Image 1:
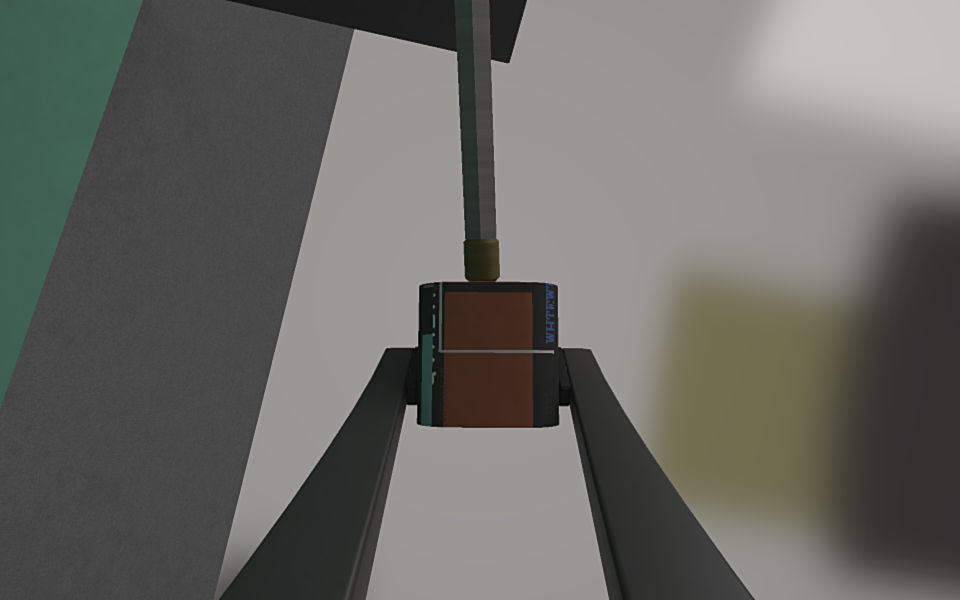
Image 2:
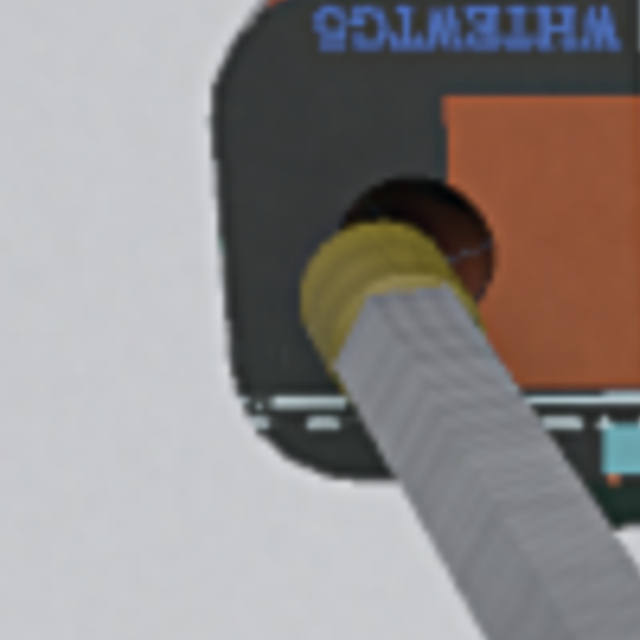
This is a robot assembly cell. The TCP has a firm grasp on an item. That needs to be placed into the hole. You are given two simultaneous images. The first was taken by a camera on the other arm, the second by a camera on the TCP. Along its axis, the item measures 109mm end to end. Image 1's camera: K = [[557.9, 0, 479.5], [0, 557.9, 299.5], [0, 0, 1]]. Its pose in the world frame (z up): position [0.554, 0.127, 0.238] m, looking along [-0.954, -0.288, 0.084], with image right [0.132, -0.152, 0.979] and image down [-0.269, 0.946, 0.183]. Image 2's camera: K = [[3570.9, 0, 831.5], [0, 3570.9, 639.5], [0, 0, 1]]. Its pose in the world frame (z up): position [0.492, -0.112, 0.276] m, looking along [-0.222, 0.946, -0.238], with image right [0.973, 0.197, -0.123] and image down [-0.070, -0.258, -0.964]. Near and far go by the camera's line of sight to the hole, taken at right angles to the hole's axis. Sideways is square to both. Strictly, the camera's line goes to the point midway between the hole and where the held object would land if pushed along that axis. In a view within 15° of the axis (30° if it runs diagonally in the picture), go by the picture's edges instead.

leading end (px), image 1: (482, 280)
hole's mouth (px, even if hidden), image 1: (486, 295)
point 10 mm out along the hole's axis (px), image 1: (486, 255)
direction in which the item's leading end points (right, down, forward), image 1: [0.04, 0.98, 0.22]
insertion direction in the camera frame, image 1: [-0.01, 0.99, -0.11]
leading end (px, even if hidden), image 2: (373, 290)
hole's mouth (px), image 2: (415, 253)
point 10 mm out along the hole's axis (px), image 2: (394, 307)
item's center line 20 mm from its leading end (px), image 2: (449, 415)
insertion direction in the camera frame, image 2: [0.01, -0.40, 0.92]
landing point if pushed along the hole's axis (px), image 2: (381, 268)
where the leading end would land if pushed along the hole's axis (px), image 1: (482, 296)

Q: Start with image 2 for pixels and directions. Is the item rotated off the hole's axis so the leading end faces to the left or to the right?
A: left

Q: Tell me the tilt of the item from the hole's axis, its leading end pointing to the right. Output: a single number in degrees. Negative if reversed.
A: -18

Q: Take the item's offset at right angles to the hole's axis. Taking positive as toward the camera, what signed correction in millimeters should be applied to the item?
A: +1.7 mm

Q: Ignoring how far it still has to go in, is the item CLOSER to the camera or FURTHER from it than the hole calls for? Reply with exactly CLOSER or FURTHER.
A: FURTHER

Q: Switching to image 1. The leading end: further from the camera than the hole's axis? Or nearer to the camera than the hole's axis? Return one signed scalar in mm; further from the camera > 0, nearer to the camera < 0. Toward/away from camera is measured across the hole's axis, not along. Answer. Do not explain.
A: 2.1

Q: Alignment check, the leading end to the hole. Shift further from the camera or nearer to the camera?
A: nearer
